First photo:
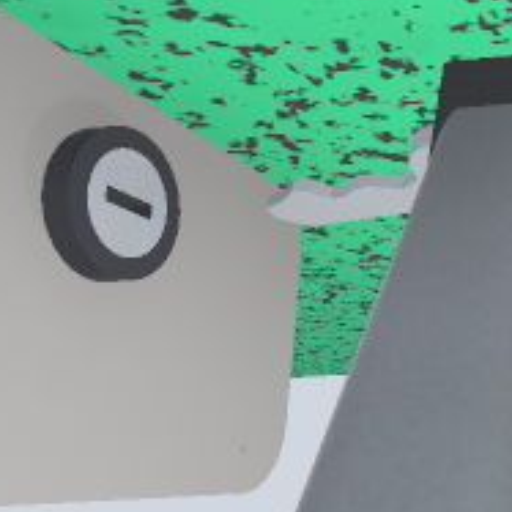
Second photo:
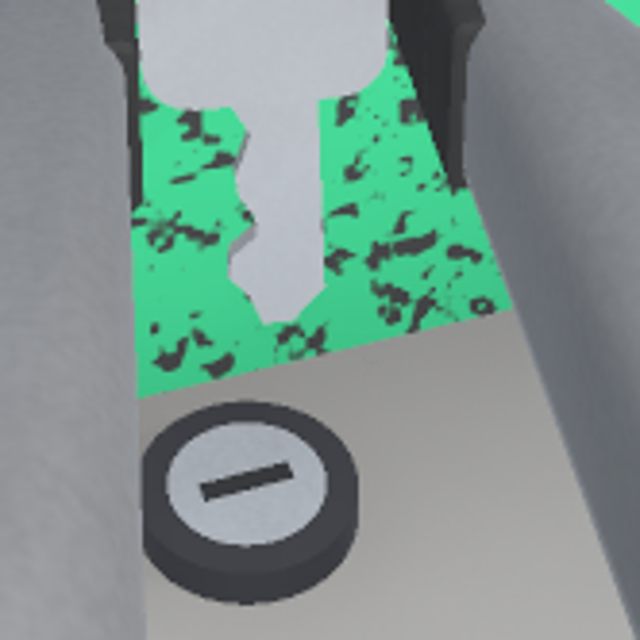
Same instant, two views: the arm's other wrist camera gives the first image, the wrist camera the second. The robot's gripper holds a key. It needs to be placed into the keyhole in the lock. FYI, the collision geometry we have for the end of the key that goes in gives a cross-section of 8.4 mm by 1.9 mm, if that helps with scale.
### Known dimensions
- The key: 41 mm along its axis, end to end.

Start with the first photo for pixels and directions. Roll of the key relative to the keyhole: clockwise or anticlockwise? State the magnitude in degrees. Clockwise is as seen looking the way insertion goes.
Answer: Clockwise, 13°

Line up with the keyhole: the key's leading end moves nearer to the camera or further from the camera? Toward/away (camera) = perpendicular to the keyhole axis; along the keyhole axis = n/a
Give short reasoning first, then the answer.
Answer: The first photo: tip at (273, 206), keyhole at (129, 203)
The second photo: tip at (276, 315), keyhole at (246, 481)
Let g be the gap along the axis, d the offset away from the first photo's camera, and s the offset downward in the first photo
s ≈ 2.0 mm
In the first photo it looks 15.9 mm out along the axis: 0.8 g + 0.6 d - 0.01 s = 15.9
In the second photo it looks 2.5 mm across the axis (right is positive): 0.77 d + 0.64 s = 2.5
Solving: g = 18.7 mm, d = 1.6 mm
Answer: Nearer

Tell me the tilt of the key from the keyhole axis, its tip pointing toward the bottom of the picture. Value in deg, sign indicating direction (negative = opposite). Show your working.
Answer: Tip at (273, 206)
10 mm back along its center line: (345, 197)
If it were straight, that would be at (346, 201)
The difference has a component of 4.2 px toward the top of the picture
At about 7.72 px/mm, that's 4.2 / 7.72 = 0.5 mm
Its back end leans asin(0.5 / 10) = 3° that way, so its tip points toward the bottom of the picture
Answer: 3
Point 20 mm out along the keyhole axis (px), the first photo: (274, 191)
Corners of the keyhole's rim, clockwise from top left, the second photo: (197, 484), (287, 461), (295, 478), (205, 502)
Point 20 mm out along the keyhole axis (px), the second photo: (246, 298)
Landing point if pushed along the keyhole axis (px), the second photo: (275, 485)
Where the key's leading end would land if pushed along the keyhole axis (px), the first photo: (139, 217)
